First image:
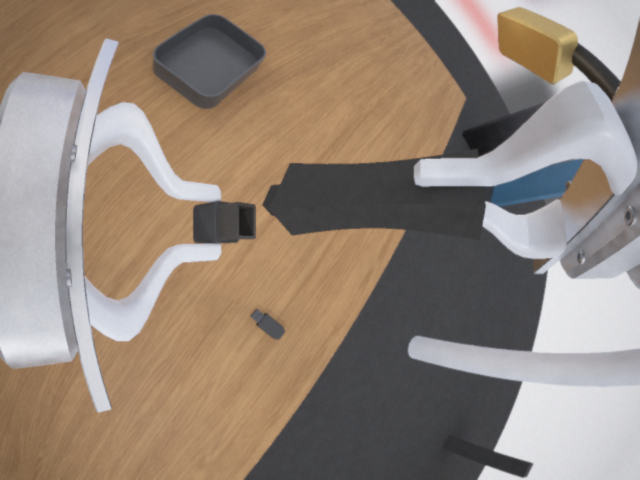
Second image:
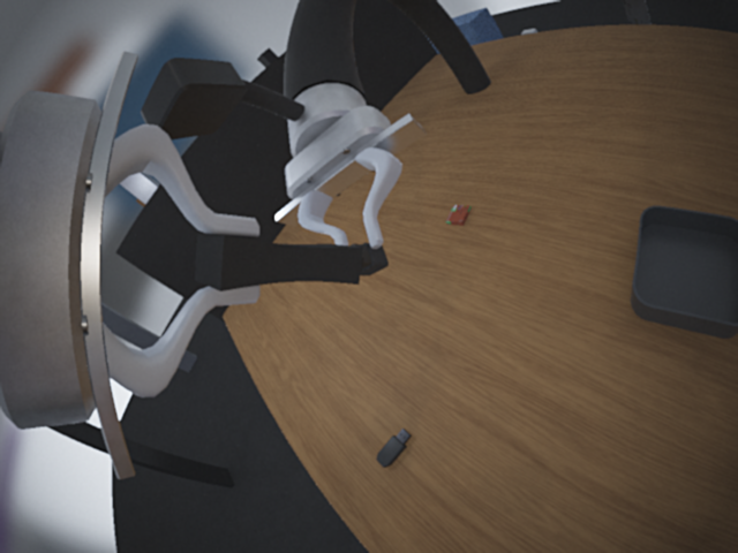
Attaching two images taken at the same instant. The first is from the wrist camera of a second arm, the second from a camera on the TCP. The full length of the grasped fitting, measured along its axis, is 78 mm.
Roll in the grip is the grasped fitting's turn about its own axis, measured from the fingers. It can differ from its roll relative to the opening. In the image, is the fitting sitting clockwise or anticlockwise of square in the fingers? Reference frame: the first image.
clockwise
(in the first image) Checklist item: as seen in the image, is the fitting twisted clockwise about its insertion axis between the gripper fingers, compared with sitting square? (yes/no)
Yes
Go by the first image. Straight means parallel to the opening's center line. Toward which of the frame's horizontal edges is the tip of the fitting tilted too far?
Toward the top edge
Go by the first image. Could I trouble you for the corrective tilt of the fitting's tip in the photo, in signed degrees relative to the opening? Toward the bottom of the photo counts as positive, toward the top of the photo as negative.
+2°
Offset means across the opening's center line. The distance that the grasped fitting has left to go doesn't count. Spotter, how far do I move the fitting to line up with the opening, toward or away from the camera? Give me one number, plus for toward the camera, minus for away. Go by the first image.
+8.3 mm
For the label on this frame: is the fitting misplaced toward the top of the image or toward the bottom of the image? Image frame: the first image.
Top
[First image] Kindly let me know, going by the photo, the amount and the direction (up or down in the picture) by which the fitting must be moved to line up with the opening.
Down, 7.2 mm
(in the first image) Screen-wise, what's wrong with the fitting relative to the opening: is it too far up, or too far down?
It's too far up on the screen.
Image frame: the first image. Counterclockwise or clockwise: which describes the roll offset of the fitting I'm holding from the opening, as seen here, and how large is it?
Clockwise, 31°.
